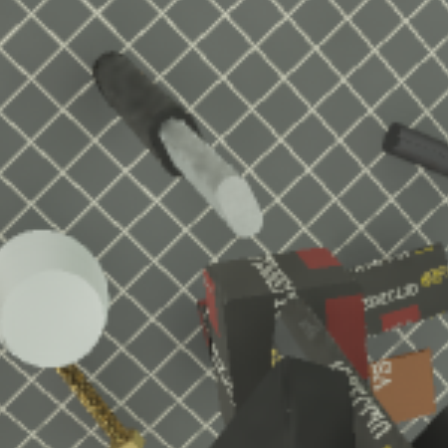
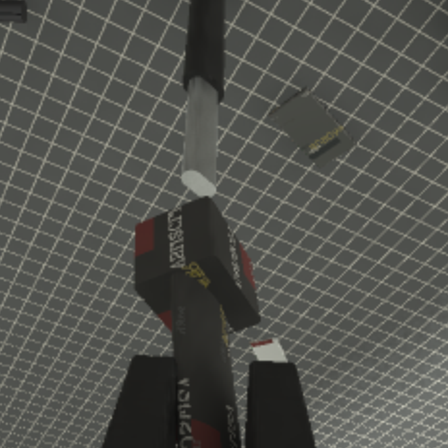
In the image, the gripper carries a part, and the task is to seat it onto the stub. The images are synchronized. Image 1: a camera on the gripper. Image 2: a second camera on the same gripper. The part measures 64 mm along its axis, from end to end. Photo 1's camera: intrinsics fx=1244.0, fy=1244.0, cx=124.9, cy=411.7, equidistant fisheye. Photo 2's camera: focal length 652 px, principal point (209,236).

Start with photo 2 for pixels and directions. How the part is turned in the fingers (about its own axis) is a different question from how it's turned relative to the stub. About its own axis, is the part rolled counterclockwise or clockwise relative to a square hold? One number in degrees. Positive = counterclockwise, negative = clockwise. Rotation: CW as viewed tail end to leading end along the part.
27
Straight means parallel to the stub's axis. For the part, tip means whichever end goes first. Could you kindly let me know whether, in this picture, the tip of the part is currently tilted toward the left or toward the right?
The tip is tilted toward the left.
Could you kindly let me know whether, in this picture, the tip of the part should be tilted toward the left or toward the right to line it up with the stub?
The tip should be tilted toward the right.
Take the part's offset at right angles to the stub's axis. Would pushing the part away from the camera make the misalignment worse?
No
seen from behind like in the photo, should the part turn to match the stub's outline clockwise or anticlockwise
anticlockwise
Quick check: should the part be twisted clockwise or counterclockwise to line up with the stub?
counterclockwise
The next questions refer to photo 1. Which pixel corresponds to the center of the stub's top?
(240,206)
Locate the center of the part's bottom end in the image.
(274,333)
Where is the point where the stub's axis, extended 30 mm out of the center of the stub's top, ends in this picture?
(299,268)
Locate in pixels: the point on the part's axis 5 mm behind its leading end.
(282,346)
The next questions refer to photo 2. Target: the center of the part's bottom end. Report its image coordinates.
(194,244)
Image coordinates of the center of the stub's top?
(198,184)
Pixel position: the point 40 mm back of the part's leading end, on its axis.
(209,424)
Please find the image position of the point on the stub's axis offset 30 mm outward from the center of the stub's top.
(194,273)
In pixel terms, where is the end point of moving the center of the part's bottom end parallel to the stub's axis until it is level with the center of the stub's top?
(199,154)
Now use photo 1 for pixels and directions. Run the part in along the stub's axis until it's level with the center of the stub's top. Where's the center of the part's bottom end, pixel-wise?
(219,261)
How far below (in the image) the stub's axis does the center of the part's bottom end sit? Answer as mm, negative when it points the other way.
8.4
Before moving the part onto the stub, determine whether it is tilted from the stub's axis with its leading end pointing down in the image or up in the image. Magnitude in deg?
down, 3°
